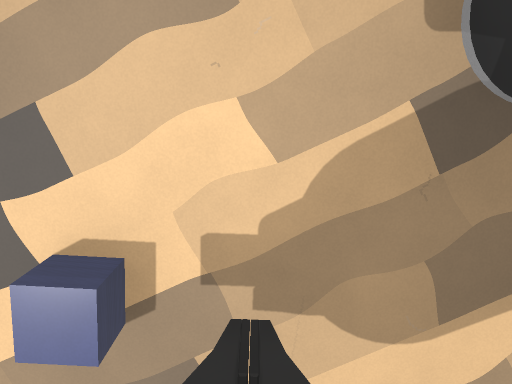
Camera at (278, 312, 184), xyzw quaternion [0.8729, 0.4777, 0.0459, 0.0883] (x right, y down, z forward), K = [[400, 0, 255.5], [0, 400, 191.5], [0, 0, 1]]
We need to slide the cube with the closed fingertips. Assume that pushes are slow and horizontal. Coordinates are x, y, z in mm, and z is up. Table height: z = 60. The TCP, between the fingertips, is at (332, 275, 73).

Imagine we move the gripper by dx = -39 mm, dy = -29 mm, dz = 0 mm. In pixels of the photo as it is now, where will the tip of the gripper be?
(95, 278)

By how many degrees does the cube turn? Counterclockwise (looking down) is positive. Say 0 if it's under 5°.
23

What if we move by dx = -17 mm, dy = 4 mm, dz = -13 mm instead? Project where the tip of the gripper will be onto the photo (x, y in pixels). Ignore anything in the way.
(231, 263)
